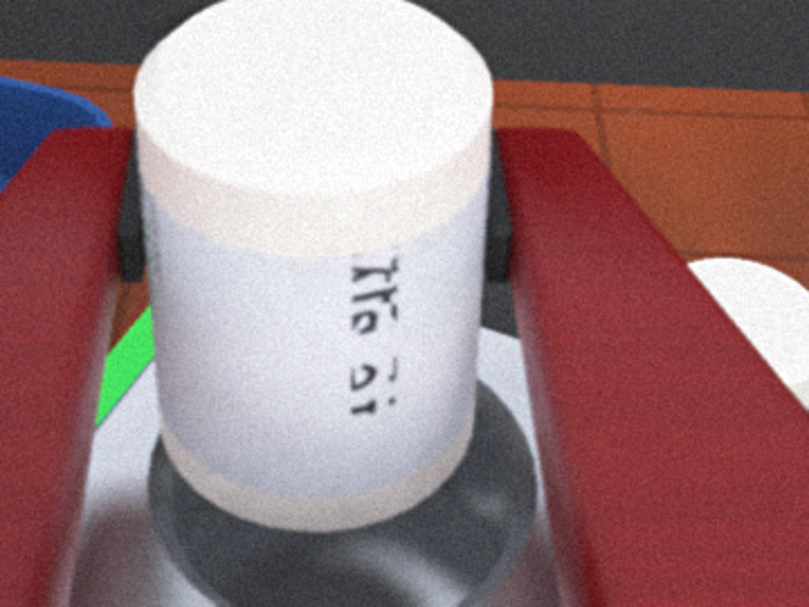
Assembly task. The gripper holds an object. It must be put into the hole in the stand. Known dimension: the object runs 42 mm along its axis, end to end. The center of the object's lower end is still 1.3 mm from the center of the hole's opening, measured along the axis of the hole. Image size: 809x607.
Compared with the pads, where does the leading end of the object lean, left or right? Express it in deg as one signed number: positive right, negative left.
0
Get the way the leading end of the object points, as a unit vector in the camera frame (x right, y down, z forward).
[0.01, 0.88, 0.47]
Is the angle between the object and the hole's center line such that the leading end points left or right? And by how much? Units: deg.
0 deg
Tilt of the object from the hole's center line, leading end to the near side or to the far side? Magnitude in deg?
1 deg to the near side
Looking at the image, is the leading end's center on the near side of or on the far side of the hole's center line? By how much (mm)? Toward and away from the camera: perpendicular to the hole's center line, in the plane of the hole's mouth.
5 mm to the far side
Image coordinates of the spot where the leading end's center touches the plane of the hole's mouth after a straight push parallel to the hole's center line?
(316, 427)
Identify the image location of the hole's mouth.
(342, 470)
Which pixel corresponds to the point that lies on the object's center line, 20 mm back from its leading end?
(315, 260)
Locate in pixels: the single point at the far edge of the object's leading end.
(318, 323)
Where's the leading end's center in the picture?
(316, 417)
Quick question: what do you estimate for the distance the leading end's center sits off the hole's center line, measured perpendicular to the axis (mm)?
6
